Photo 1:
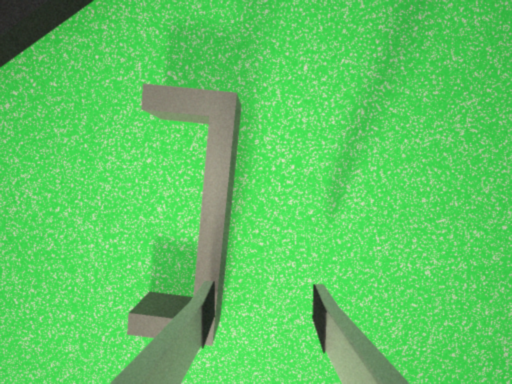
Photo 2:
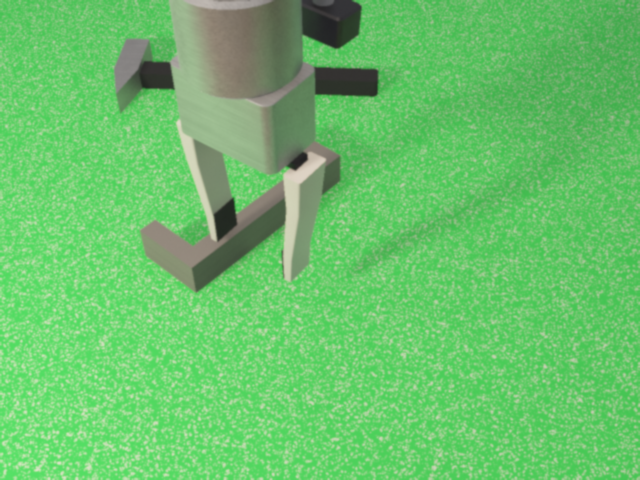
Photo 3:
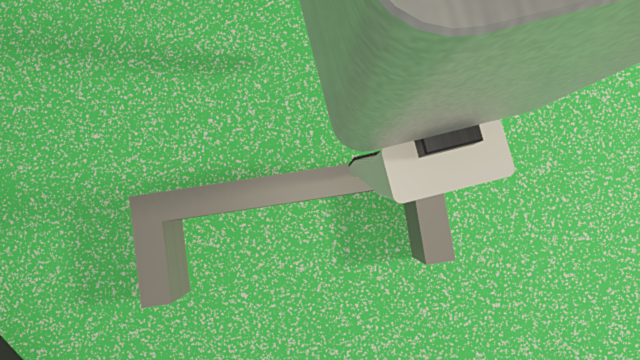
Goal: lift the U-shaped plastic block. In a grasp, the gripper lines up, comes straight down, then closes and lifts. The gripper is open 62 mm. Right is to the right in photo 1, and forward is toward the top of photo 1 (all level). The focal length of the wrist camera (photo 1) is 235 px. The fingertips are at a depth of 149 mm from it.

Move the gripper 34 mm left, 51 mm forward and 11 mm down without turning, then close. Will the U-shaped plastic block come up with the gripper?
Yes

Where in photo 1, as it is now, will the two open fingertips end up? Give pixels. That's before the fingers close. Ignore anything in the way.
(167, 216) and (259, 217)

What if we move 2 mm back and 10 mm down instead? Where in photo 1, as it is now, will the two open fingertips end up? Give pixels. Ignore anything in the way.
(218, 292) and (309, 295)

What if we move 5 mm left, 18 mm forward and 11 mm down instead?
(210, 264) and (301, 266)

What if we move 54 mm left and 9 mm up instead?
(124, 304) and (225, 307)

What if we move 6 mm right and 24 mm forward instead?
(224, 262) and (323, 264)

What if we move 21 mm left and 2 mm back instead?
(183, 300) and (279, 304)
